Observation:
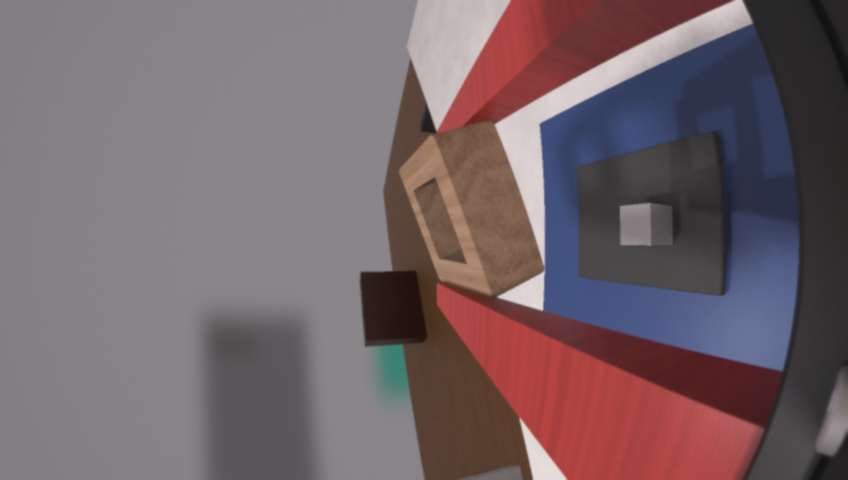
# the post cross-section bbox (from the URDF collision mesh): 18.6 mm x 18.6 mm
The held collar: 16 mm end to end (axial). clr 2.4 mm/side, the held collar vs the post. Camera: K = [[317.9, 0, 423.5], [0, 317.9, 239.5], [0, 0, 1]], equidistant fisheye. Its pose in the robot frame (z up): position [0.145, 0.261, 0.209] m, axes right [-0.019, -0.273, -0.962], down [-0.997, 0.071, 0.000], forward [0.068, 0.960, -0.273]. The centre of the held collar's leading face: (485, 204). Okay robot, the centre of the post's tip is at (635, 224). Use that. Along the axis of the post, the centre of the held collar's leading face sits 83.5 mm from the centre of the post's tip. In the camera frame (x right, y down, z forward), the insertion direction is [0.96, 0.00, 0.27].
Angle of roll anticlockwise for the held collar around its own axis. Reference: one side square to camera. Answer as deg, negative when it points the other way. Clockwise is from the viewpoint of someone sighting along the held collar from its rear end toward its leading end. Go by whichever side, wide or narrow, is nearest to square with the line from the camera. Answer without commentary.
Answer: -4
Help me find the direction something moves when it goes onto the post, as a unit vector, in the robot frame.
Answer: [0.00, 0.00, -1.00]
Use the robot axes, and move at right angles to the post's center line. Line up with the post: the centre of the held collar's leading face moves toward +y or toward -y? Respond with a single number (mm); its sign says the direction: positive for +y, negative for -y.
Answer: 7.6
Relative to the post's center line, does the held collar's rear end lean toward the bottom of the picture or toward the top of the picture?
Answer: Down
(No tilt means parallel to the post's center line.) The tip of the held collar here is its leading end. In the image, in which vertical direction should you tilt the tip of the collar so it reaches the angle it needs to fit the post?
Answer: Down
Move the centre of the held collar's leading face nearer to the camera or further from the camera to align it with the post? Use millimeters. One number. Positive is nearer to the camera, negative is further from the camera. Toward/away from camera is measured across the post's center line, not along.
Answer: -6.9
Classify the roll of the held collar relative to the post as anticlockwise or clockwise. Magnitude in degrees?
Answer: 0°
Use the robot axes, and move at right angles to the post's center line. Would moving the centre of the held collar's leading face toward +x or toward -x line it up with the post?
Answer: -x
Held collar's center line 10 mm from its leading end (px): (456, 215)
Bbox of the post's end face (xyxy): [619, 202, 650, 245]
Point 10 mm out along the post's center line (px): (622, 224)
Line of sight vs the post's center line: 36°
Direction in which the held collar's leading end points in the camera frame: [0.90, -0.36, 0.24]
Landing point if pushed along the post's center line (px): (647, 215)
